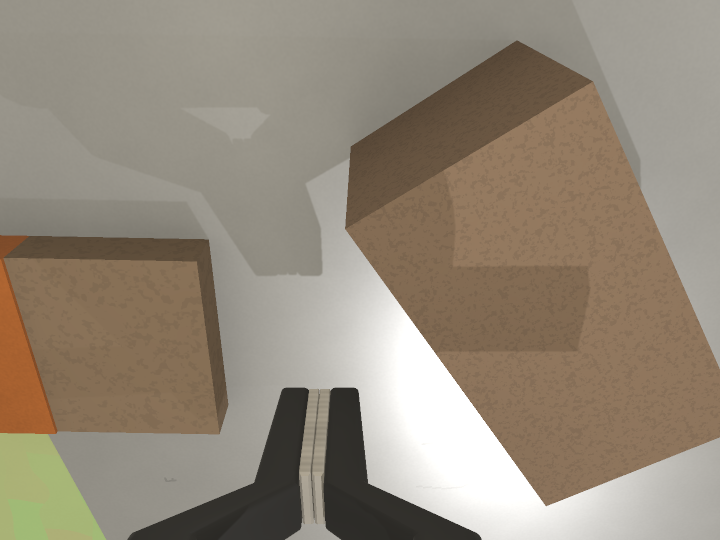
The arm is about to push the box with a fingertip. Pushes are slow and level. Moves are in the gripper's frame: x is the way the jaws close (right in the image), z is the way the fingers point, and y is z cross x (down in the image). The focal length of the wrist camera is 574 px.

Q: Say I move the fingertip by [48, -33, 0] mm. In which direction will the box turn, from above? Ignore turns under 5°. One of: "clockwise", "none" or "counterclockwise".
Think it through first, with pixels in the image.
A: The push goes from [321, 412] to [553, 288].
In the image, it goes mostly right.
The center of mass is at [531, 275]. Projected to the push's height, it's at [541, 294].
The push's line passes through the center of mass.
Pushing right, through the center of mass, slides it with almost no turn.
Answer: none

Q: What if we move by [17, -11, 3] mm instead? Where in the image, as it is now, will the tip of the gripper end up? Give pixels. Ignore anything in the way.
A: [394, 363]

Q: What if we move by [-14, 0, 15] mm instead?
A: [268, 369]

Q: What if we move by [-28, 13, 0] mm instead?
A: [204, 452]

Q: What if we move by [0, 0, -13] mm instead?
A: [317, 454]
